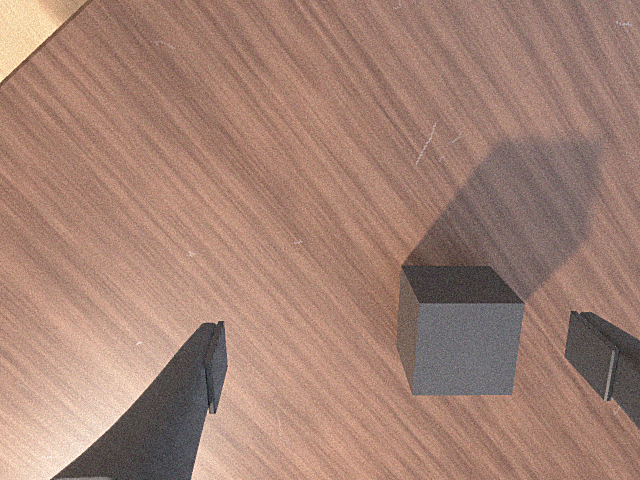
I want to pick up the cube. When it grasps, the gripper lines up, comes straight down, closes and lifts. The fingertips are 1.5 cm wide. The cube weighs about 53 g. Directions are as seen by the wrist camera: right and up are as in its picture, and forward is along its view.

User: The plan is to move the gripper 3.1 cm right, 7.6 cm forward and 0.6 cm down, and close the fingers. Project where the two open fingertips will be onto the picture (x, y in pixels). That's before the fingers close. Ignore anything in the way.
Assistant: [331, 322] and [558, 316]

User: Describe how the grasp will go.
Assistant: It's held firmly, and lifts cleanly.

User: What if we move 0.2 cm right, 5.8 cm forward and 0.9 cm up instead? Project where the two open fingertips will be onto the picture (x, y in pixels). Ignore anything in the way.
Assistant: [257, 292] and [504, 285]

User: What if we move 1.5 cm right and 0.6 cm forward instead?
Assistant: [282, 339] and [608, 329]

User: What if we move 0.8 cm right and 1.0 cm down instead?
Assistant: [254, 379] and [594, 369]

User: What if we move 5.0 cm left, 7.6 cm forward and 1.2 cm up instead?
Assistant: [139, 281] and [367, 275]

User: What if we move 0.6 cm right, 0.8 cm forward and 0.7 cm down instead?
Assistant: [249, 362] and [572, 352]
